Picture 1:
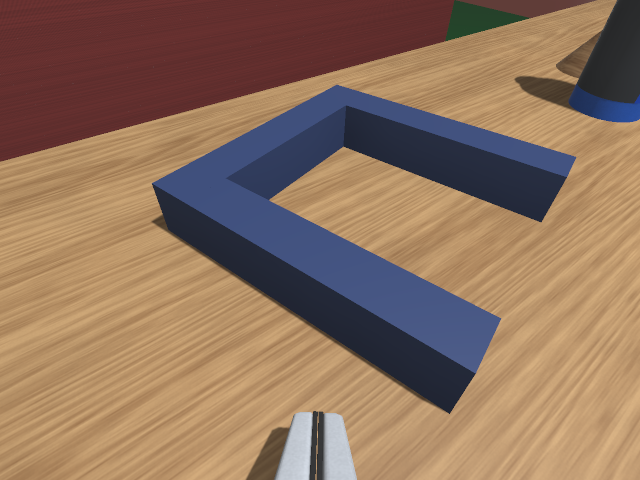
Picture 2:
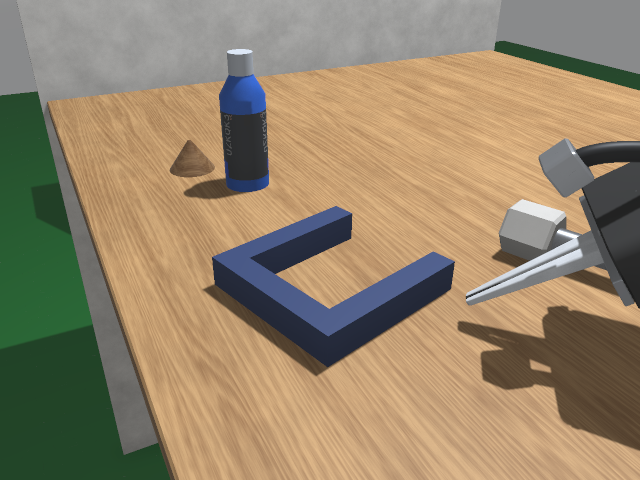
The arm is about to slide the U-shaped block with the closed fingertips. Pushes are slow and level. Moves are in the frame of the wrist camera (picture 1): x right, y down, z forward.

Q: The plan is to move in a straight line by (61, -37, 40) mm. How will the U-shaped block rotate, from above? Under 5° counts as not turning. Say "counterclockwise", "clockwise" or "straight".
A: counterclockwise
